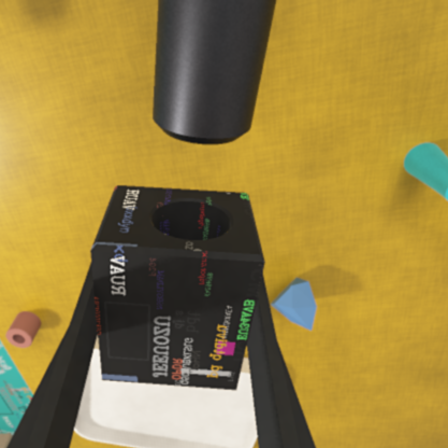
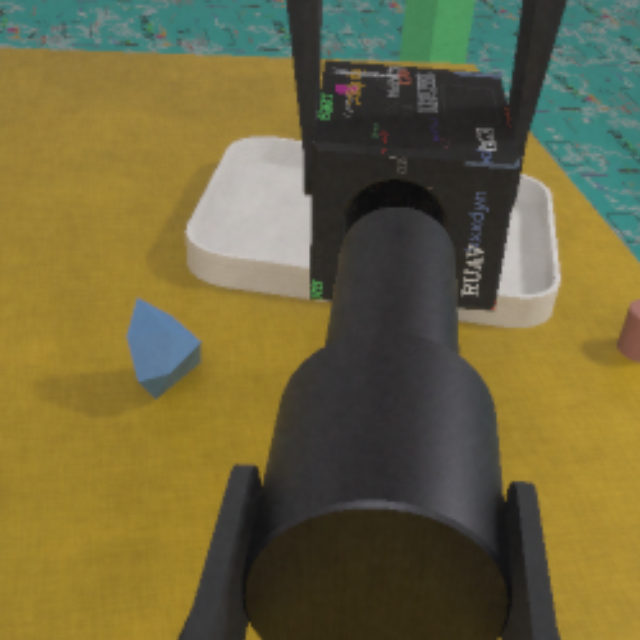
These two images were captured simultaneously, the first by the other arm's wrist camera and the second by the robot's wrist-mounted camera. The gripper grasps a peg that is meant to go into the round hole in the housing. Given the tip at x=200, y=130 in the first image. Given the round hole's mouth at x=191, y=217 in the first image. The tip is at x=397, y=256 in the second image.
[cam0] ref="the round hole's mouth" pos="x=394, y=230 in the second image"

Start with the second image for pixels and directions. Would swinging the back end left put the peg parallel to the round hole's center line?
No
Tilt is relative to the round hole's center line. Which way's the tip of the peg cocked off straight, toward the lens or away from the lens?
Away
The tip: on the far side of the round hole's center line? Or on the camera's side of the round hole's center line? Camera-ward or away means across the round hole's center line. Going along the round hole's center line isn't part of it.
Camera's side
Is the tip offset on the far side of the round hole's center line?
No
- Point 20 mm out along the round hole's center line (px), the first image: x=198, y=138
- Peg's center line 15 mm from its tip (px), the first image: x=210, y=47
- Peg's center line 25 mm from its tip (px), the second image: x=393, y=332
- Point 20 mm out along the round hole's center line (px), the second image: x=395, y=281
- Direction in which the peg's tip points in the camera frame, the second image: [0.03, -0.64, 0.77]
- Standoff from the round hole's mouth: 24.2 mm
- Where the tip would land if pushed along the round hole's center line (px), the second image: x=397, y=194
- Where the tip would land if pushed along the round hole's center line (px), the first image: x=191, y=232
